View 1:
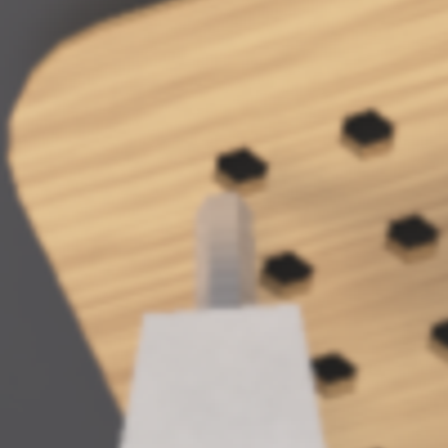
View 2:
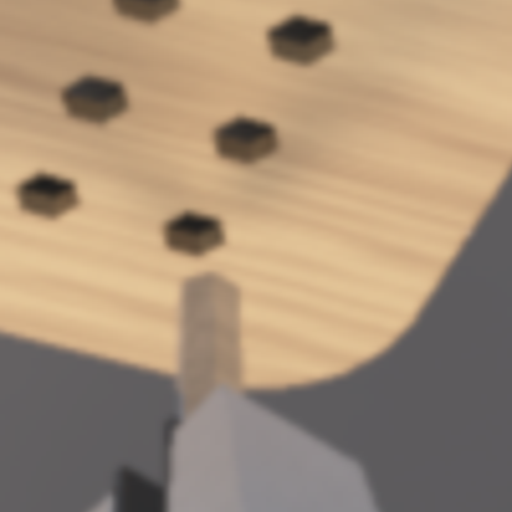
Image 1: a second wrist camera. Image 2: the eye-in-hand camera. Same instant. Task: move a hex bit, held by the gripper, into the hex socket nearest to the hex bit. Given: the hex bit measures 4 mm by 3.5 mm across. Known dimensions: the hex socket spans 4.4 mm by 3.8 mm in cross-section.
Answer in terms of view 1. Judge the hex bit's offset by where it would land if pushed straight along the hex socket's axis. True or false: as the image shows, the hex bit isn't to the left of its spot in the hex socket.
False
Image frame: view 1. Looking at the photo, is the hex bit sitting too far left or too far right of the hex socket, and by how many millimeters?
Too far left, 1 mm
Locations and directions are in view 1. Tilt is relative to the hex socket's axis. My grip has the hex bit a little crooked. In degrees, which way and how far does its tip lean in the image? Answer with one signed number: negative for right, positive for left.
6°
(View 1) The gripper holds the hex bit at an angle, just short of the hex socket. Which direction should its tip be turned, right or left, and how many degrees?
Right, 6 degrees
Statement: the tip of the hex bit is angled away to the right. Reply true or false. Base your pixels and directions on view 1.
false
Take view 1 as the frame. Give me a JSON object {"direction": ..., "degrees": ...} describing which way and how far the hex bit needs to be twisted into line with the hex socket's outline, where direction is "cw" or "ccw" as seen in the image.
{"direction": "ccw", "degrees": 18}
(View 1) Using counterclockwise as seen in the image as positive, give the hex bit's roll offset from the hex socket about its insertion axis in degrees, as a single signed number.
-18
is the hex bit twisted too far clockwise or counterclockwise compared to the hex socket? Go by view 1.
clockwise
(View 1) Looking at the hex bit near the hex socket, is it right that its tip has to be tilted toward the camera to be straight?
No
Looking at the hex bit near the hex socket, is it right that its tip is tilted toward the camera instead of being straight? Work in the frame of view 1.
Yes
